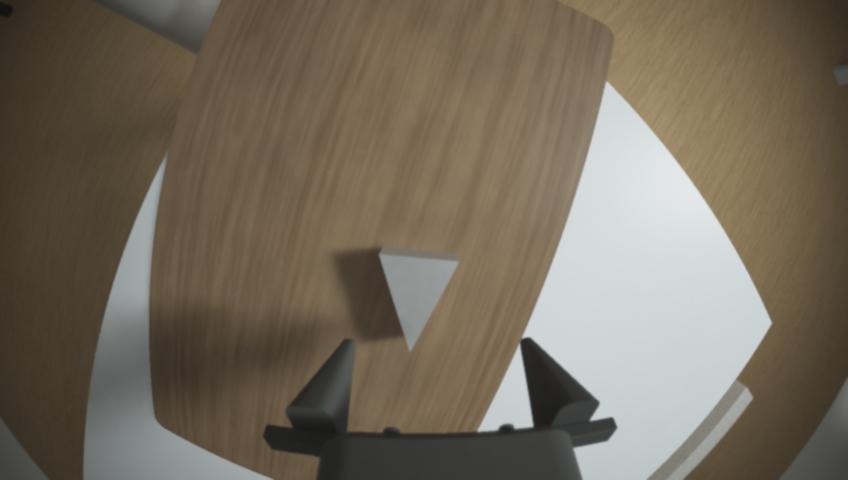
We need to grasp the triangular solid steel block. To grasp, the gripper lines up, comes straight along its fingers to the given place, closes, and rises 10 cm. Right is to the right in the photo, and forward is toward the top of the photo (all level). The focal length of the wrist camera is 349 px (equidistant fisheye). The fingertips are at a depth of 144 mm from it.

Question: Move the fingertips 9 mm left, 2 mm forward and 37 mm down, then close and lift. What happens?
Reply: The fingers miss it, and close on air.
